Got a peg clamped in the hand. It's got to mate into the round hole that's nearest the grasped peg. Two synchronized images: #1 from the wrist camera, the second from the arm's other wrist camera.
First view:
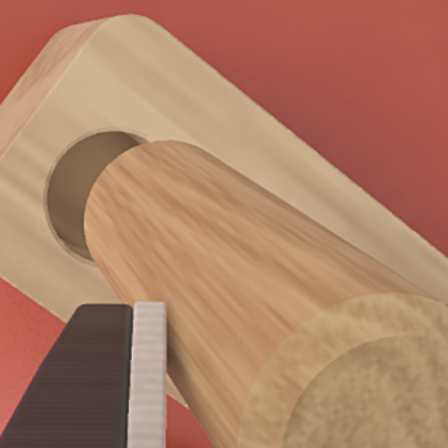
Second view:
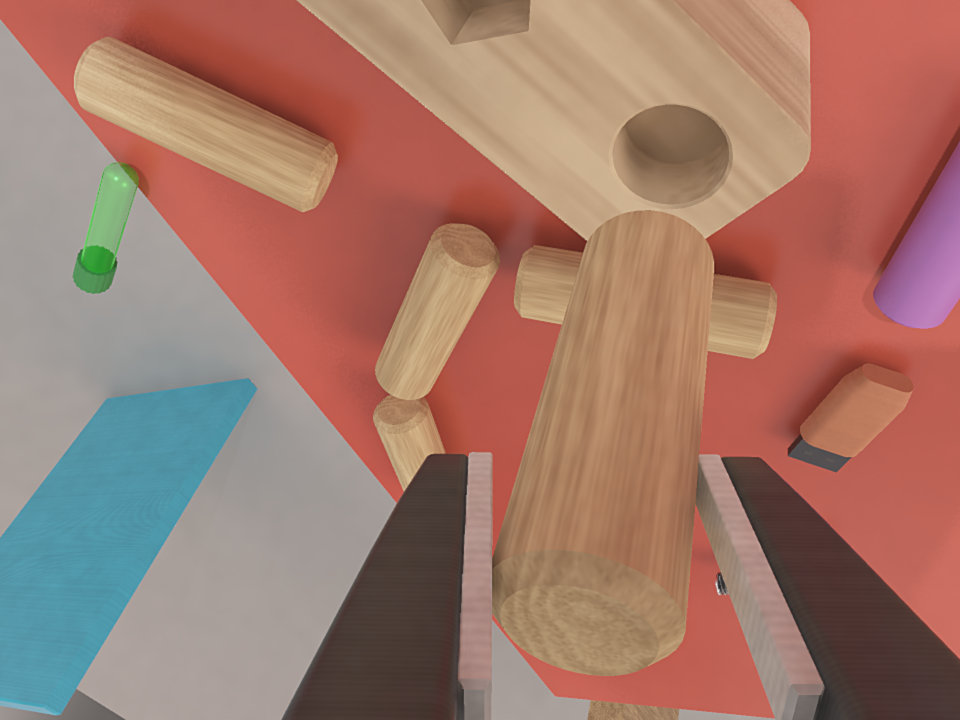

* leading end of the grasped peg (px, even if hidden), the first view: (159, 215)
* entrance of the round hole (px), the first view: (114, 198)
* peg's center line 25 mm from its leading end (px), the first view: (224, 280)
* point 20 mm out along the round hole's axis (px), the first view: (149, 219)
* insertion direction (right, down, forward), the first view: [-0.23, -0.10, 0.97]
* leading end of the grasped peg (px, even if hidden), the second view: (648, 259)
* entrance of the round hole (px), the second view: (669, 158)
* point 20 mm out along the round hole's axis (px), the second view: (653, 236)
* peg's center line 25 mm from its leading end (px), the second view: (626, 376)
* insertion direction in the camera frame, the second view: [0.27, -0.71, 0.65]
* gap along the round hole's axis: 24.0 mm
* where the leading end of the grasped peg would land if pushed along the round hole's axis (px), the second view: (667, 164)
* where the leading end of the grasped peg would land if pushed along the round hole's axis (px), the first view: (115, 191)
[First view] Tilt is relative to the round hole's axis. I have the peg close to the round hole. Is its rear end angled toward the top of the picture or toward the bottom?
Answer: Bottom
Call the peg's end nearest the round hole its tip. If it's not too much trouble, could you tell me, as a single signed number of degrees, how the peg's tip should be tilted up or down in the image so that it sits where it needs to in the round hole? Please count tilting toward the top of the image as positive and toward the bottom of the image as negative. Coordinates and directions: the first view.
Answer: -6°
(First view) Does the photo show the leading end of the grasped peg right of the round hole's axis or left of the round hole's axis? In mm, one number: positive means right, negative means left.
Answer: 0.1
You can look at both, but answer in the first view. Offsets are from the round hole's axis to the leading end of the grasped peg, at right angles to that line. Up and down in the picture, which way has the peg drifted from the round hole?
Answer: Up
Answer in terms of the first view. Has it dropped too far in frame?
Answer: No
